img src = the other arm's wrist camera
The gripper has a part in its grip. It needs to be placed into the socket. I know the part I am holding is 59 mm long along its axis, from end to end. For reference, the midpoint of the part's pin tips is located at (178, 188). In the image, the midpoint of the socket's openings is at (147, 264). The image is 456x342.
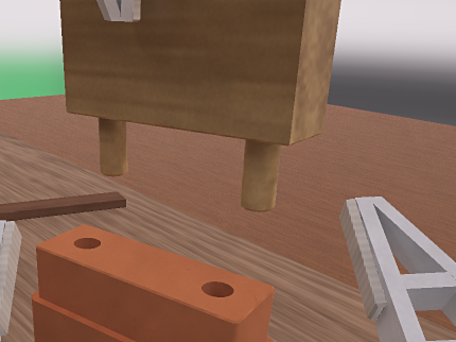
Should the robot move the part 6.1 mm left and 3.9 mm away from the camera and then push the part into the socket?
Not yet. Twist the part 4.8° counterclockwise, as seen from its back end. Then make that move, and guide it straight in.

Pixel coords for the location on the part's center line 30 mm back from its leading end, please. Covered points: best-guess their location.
(182, 38)

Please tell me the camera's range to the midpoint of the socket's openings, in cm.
12.5 cm

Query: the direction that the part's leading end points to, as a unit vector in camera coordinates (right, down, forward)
[0.01, 0.91, 0.41]

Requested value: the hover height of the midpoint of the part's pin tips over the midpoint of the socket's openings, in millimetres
20.6 mm

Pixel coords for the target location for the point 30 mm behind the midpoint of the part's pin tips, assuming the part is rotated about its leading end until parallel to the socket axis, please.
(187, 38)

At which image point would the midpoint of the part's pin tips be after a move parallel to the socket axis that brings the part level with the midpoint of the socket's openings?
(172, 273)
